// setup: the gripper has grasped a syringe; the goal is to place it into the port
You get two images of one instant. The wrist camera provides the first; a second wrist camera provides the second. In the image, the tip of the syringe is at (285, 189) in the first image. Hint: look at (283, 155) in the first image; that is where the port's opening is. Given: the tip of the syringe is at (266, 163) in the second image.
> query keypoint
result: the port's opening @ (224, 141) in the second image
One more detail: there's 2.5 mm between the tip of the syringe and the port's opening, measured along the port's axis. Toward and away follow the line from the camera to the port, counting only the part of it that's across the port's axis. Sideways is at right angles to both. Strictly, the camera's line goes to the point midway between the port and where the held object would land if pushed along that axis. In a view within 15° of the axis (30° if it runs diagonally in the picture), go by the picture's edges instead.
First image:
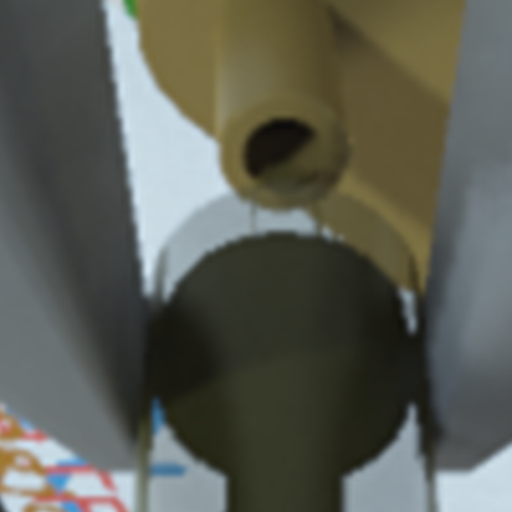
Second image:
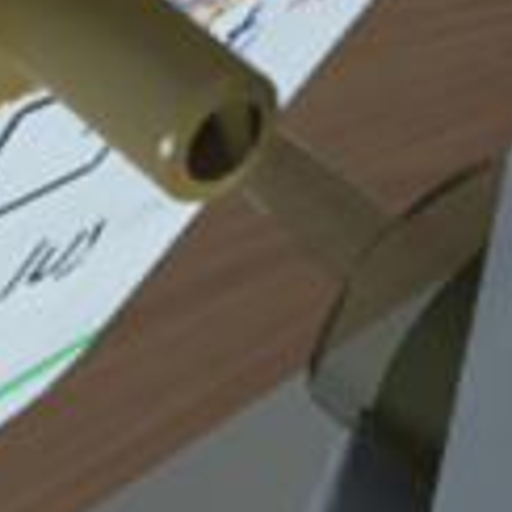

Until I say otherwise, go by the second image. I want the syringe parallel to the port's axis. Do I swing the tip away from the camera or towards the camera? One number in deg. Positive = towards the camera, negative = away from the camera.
-6
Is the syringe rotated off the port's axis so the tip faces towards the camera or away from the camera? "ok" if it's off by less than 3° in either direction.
Towards
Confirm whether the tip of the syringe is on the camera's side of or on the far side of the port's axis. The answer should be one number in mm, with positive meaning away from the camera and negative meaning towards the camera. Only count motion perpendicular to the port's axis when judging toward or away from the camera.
+1.4
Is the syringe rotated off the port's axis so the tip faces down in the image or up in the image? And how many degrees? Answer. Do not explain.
0°
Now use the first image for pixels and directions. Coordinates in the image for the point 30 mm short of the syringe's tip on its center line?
(285, 461)
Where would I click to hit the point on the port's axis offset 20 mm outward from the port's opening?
(295, 296)
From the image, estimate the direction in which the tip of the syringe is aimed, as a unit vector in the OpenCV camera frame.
[0.00, -0.64, 0.77]
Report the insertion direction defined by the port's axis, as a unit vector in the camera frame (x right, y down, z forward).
[-0.04, -0.56, 0.83]
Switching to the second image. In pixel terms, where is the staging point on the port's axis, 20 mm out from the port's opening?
(451, 328)
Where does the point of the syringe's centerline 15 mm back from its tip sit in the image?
(443, 308)
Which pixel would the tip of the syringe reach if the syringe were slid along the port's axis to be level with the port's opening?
(240, 142)
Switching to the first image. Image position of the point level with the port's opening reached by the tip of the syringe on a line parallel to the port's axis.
(284, 173)
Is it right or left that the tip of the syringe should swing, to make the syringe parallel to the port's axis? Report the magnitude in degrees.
Left, 3°
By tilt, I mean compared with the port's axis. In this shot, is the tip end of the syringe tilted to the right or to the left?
It's tilted to the right.
